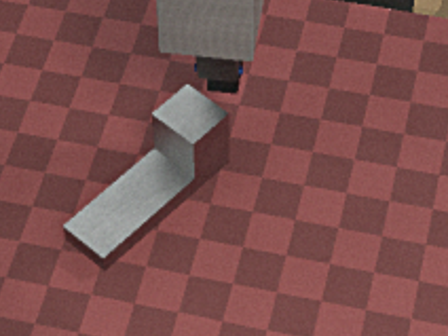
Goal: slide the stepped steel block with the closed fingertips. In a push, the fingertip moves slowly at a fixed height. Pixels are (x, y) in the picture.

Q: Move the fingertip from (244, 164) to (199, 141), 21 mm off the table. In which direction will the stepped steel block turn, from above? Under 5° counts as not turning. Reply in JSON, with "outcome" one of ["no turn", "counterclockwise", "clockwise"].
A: {"outcome": "counterclockwise"}
